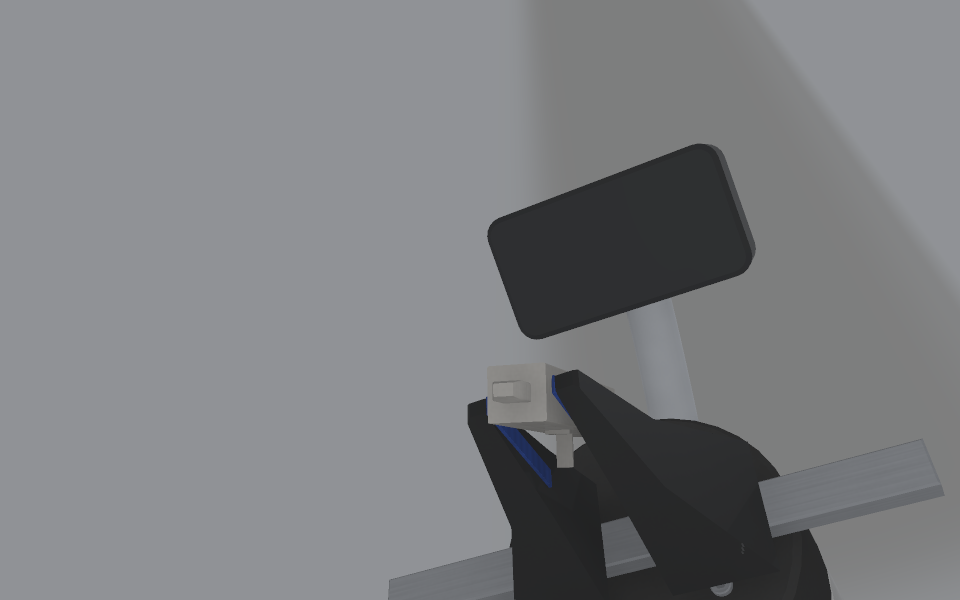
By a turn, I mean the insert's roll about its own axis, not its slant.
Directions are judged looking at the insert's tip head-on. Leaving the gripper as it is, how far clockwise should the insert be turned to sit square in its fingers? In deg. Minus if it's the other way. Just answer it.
-14
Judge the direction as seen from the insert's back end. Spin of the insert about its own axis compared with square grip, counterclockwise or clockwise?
counterclockwise
